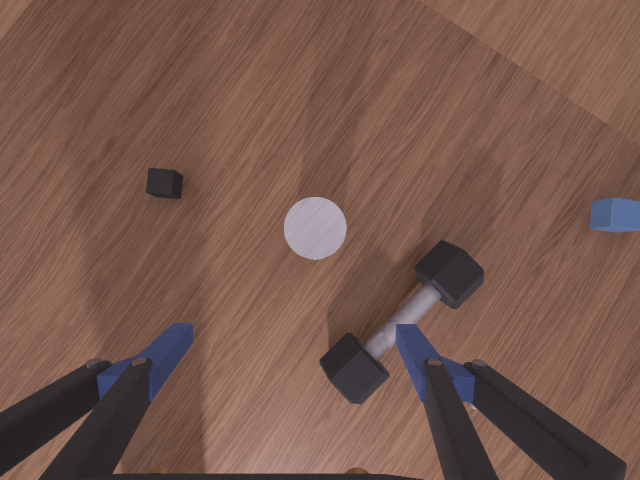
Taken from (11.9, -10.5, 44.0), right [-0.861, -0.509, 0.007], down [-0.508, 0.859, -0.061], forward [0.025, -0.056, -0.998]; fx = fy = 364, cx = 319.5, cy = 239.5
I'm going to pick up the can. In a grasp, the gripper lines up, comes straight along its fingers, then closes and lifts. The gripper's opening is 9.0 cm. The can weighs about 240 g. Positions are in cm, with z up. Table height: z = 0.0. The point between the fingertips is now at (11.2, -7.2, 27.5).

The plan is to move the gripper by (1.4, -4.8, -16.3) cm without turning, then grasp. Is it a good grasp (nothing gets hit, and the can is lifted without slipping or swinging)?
Yes.

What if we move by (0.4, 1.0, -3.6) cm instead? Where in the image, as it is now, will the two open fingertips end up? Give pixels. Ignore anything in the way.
(199, 331) and (365, 332)

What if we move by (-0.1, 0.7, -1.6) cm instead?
(197, 340) and (382, 341)

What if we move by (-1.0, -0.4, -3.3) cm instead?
(233, 322) and (402, 323)

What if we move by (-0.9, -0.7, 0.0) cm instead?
(219, 330) and (421, 331)

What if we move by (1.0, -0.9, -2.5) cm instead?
(201, 298) and (376, 299)

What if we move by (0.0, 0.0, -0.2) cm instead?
(194, 331) and (394, 332)

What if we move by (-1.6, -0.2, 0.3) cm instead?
(225, 349) and (432, 349)

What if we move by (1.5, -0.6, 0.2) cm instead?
(169, 305) and (374, 306)
